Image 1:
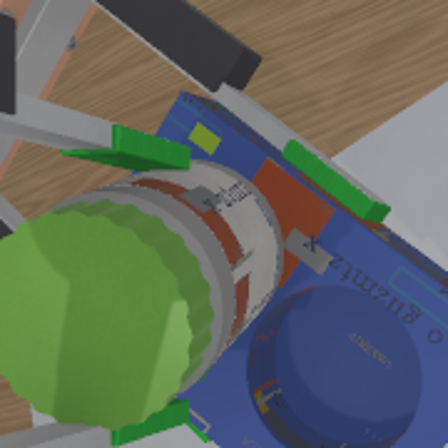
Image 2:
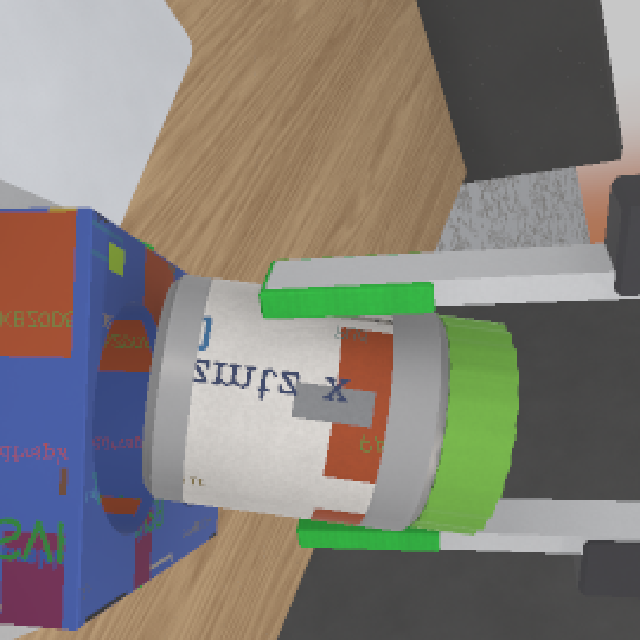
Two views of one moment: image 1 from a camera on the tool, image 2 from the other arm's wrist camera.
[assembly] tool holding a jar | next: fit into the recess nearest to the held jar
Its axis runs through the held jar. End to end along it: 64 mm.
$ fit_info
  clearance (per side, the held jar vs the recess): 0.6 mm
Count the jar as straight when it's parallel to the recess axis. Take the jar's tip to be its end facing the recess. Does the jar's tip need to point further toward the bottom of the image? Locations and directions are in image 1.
Yes

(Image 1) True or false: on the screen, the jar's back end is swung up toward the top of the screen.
False

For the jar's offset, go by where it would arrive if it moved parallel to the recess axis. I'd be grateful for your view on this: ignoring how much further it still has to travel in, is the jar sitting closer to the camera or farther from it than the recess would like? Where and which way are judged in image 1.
closer

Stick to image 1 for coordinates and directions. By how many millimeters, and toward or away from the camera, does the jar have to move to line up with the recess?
6.2 mm away from the camera.

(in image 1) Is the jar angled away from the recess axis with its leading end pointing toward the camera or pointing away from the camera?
away

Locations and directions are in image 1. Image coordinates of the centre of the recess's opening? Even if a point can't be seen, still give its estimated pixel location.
[187, 261]

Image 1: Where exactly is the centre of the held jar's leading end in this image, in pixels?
[200, 246]

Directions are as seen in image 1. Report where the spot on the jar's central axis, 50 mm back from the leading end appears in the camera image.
[115, 303]

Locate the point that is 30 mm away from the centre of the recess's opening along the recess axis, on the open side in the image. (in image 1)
[128, 268]

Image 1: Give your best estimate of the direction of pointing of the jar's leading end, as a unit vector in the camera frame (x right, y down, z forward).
[0.22, -0.28, 0.93]

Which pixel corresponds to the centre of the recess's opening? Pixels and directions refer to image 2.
[135, 418]

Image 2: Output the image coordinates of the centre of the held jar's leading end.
[161, 385]

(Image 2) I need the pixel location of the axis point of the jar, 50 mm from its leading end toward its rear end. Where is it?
[411, 419]

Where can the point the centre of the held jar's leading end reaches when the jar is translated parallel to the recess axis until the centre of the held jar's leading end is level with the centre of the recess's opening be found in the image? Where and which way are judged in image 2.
[140, 384]

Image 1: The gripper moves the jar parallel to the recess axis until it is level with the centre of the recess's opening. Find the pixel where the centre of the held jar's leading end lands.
[207, 246]
